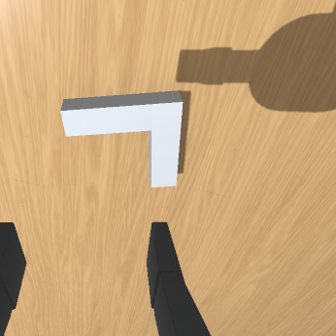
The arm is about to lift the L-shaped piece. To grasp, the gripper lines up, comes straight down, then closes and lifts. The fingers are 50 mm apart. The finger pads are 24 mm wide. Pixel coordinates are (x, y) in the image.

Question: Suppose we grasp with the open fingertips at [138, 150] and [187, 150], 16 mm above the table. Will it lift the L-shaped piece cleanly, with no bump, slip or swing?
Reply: Yes.
